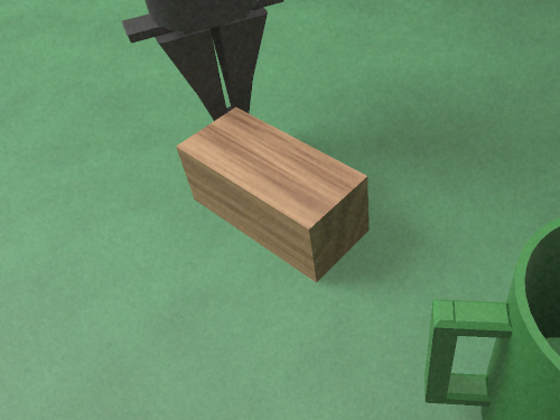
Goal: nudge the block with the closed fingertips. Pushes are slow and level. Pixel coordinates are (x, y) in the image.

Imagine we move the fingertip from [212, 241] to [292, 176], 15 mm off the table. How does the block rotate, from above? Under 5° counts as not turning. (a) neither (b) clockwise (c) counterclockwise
b
